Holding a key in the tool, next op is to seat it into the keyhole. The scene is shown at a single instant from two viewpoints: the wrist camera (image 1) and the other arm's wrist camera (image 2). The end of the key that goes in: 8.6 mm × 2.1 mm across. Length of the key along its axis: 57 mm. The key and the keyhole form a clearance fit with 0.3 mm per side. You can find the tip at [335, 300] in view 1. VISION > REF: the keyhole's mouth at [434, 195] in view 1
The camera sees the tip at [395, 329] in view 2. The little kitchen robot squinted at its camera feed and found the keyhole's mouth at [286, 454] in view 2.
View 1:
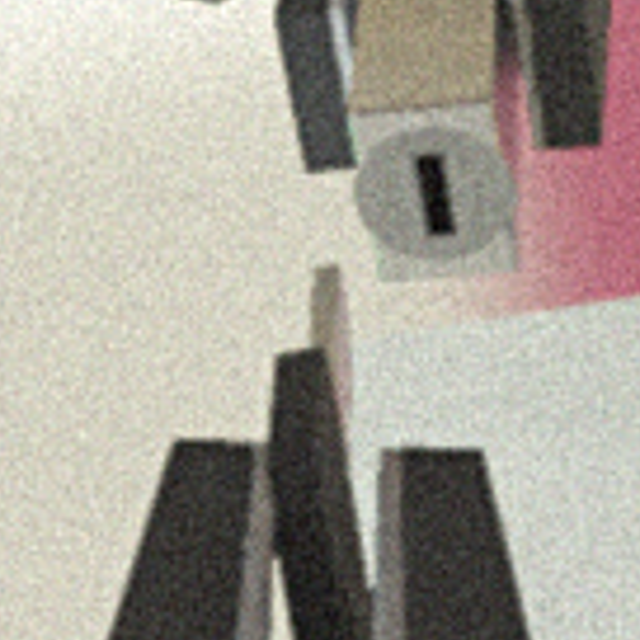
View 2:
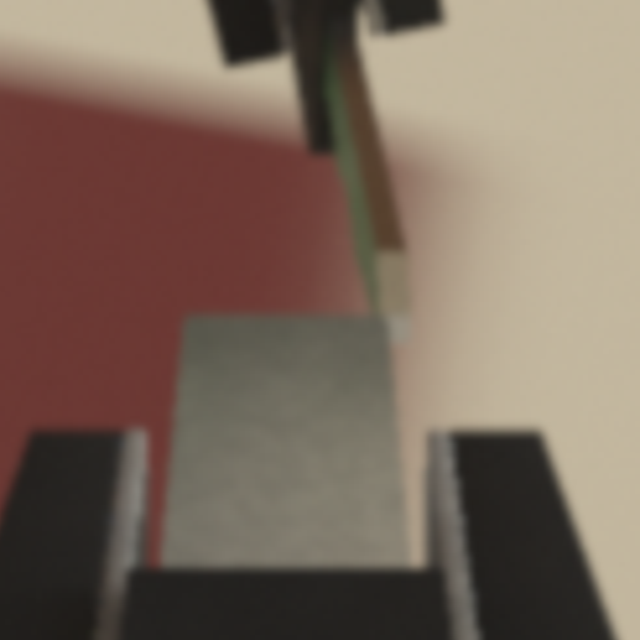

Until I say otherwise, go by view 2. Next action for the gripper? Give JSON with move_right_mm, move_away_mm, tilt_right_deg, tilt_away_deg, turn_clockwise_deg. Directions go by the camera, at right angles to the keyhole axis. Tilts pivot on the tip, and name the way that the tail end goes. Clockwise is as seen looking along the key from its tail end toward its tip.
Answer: {"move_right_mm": -7.6, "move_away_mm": 1.4, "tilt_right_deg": 5, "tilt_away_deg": 17, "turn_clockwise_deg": 1}
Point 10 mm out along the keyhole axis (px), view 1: [430, 265]
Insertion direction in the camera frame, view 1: [0.06, -0.49, 0.87]
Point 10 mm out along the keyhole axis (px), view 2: [286, 387]
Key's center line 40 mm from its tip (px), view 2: [327, 15]
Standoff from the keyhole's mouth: 15.7 mm
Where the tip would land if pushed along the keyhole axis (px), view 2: [405, 428]
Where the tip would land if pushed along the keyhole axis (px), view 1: [347, 186]

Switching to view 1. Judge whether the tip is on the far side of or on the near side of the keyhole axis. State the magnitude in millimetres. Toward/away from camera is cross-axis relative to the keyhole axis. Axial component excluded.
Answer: Near side, 0.1 mm

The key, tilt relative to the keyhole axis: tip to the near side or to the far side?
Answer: Far side

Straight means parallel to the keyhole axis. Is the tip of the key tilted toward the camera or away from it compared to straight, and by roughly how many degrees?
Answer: Away from the camera, 17°
